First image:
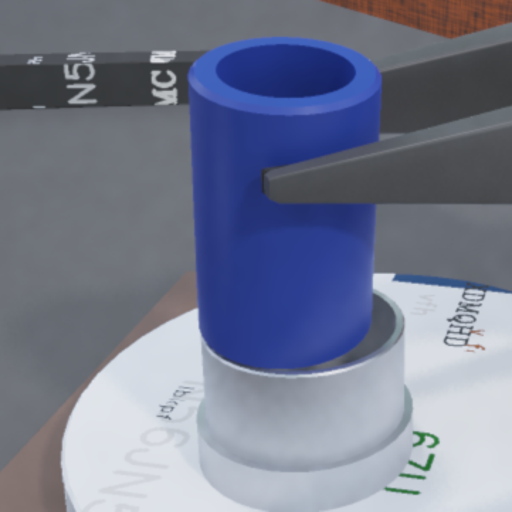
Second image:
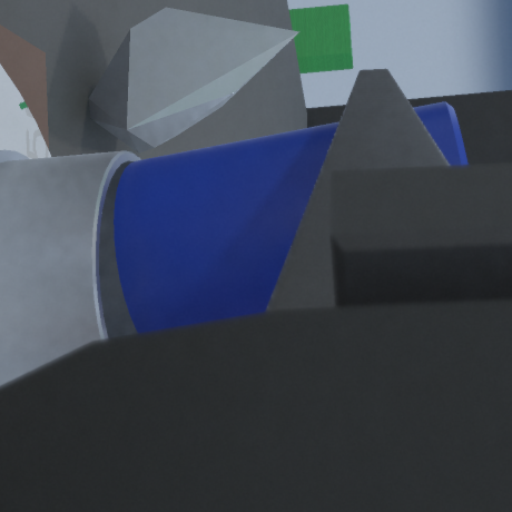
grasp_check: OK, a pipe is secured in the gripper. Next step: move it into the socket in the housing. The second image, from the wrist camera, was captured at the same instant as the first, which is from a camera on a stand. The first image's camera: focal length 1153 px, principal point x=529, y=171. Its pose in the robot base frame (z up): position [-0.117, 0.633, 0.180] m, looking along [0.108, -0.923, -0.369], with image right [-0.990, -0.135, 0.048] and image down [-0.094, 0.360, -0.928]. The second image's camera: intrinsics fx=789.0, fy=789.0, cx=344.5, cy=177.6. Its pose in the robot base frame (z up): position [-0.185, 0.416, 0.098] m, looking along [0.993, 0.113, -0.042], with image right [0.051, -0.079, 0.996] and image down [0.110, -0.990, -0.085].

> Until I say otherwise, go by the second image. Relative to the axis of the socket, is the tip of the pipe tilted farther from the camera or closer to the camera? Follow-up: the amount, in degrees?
farther, 4°

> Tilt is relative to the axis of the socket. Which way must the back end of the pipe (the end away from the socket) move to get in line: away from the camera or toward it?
Away from the camera

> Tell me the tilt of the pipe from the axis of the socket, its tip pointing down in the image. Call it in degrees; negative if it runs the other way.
5

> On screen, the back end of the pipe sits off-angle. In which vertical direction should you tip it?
Down

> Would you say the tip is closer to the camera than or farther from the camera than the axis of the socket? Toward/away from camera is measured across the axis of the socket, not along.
farther

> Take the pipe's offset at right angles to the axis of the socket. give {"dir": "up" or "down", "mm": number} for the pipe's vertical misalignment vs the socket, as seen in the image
{"dir": "up", "mm": 2.2}

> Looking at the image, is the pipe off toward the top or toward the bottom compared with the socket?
It's off toward the top of the image.
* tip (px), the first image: x=286, y=316
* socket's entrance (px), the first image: x=304, y=322
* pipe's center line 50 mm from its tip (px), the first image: x=286, y=106
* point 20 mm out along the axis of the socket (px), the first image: x=301, y=239
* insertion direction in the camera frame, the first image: [-0.05, 0.93, 0.37]
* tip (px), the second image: x=156, y=259
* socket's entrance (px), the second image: x=139, y=272
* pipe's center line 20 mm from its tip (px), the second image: x=261, y=240
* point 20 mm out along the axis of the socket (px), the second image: x=250, y=263
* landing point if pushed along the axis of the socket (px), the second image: x=144, y=260
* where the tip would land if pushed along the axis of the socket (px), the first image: x=286, y=325

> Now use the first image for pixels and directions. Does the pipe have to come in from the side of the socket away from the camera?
No

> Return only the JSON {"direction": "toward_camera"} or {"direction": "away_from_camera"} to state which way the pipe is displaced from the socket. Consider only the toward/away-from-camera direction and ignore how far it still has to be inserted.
{"direction": "toward_camera"}

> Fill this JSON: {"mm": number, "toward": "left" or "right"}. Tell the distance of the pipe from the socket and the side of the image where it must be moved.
{"mm": 3.8, "toward": "right"}
